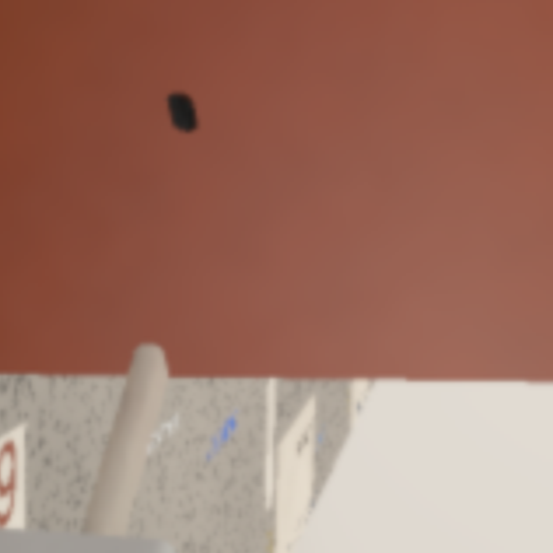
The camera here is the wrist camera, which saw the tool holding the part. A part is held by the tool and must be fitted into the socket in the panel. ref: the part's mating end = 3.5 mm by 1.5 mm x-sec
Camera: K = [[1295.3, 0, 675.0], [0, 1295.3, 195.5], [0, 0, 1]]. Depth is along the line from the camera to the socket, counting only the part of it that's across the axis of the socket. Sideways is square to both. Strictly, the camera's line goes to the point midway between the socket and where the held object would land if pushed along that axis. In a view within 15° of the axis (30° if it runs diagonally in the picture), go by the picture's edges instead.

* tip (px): (152, 361)
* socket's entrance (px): (182, 112)
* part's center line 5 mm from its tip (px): (131, 436)
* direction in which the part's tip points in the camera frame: [-0.04, -0.73, 0.69]
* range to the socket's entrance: 9.8 cm
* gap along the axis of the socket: 23 mm
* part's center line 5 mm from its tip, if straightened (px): (133, 436)
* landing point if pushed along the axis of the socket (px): (221, 92)
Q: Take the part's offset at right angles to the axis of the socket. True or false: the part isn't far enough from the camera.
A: True
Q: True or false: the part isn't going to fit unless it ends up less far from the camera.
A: False
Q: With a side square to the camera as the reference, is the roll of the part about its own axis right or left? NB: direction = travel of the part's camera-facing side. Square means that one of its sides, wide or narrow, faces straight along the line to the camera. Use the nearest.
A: left
